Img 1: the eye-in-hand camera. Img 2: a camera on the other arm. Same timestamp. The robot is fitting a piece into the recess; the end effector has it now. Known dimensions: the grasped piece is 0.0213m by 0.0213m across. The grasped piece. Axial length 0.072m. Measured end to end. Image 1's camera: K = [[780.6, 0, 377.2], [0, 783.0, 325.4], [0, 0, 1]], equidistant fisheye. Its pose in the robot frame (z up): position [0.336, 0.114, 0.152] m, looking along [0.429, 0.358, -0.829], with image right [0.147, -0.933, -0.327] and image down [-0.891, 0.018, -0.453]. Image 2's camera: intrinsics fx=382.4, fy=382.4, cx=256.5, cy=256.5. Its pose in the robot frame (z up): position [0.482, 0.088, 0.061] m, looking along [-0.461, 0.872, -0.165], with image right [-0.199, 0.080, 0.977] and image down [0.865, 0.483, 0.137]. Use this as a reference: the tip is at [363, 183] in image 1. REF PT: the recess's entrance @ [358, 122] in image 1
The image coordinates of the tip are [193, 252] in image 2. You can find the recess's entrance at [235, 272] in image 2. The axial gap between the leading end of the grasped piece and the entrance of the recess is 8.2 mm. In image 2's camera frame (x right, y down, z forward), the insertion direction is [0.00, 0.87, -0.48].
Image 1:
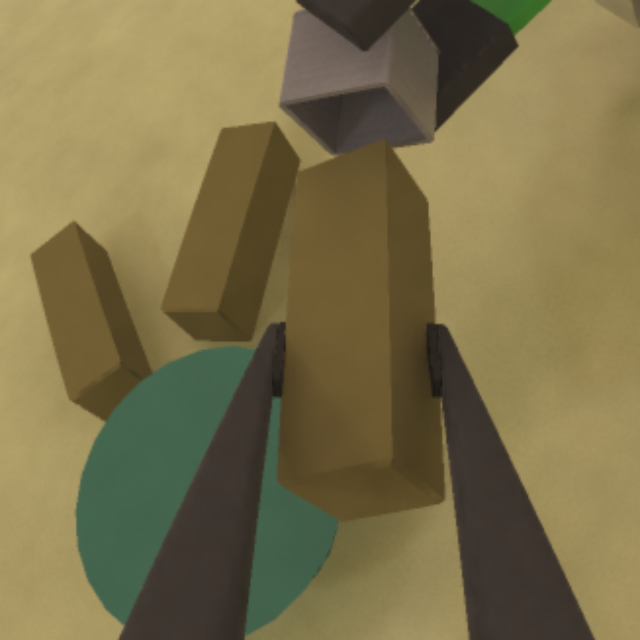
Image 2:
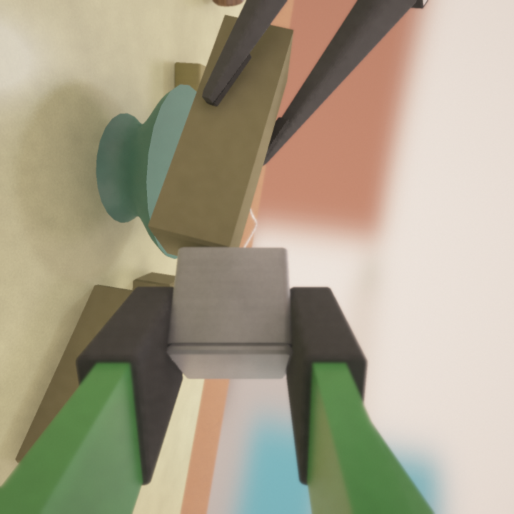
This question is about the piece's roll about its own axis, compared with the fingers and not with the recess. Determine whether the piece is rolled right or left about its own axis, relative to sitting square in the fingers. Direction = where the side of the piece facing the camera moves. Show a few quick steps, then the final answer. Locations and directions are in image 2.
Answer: Across its tip, its midline runs from [159, 243] to [227, 260]
Square in the fingers, that would run from [167, 249] to [222, 254]
So it's rolled about 28° right
=> Right
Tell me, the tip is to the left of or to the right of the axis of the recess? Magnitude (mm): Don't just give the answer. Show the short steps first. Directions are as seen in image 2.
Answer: Tip at [193, 252], recess at [235, 272]
Gap along the axis ≈ 8.2 mm
Pushed straight in, it lands at [191, 278]
Its miss has a component of 43.9 px left
Scale that way ≈ 3.86 px/mm
Offset = 43.9 / 3.86 = 11.4 mm
=> 11.4 mm left
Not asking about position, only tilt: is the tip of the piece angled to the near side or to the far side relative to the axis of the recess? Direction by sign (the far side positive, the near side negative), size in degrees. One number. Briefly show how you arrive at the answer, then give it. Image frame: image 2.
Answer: Tip at [193, 252]
50 mm back along its center line: [241, 103]
If it were straight, that would be at [205, 123]
The difference has a component of 30.0 px to the near side
At about 2.48 px/mm, that's 30.0 / 2.48 = 12.1 mm
Its tail end leans asin(12.1 / 50) = 14° that way, so its tip points to the far side
=> +14
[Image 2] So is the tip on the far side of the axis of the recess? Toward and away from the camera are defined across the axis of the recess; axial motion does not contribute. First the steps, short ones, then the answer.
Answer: Image 2: tip at [193, 252], recess at [235, 272]
Image 1: tip at [363, 183], recess at [358, 122]
Let g be the gap along the axis, d the offset away from image 2's camera, and s the offset to the right in image 2
s ≈ -11.4 mm
In image 2 it looks 5.3 mm out along the axis: 0.89 g - 0.45 d - 0.03 s = 5.3
In image 1 it looks 2.6 mm across the axis (right is positive): -0.8 d - 0.6 s = 2.6
Solving: g = 8.3 mm, d = 5.3 mm
=> Yes
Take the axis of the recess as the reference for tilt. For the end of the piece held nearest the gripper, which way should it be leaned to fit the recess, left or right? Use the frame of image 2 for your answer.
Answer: left
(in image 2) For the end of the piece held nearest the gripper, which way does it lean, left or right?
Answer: right
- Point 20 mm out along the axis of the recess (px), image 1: [349, 209]
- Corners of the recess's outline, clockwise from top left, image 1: [284, 105], [384, 86], [428, 139], [336, 153]
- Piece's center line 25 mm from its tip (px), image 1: [363, 273]
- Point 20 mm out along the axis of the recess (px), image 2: [237, 209]
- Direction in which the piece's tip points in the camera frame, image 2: [-0.25, 0.93, -0.27]
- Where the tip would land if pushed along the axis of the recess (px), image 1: [366, 150]
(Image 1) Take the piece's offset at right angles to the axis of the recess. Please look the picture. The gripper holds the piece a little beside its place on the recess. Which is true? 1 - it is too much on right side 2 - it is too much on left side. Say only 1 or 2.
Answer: 1
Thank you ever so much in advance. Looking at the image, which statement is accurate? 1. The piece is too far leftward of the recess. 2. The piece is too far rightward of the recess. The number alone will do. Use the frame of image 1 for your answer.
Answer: 2
